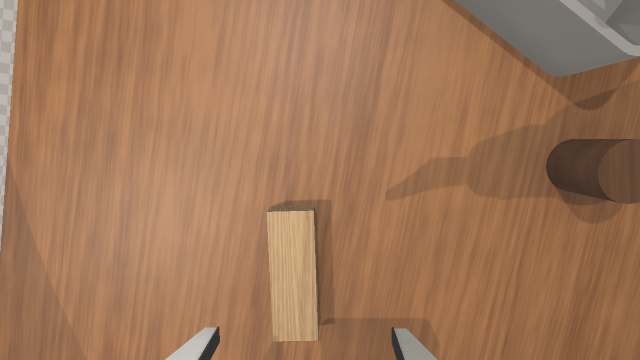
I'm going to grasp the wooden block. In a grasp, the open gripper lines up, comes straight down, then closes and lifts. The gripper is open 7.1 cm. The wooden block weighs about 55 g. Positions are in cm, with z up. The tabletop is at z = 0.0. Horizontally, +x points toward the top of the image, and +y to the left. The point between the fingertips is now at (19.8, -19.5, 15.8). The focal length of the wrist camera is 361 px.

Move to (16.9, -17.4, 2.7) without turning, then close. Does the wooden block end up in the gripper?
No.

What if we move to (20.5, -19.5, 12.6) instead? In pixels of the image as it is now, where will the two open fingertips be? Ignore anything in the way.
(238, 286) and (380, 287)

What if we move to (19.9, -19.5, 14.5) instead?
(228, 318) and (386, 318)

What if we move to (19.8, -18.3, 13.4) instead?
(208, 307) and (356, 307)

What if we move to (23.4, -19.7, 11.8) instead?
(244, 226) and (383, 226)

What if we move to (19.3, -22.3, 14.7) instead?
(289, 332) and (449, 333)
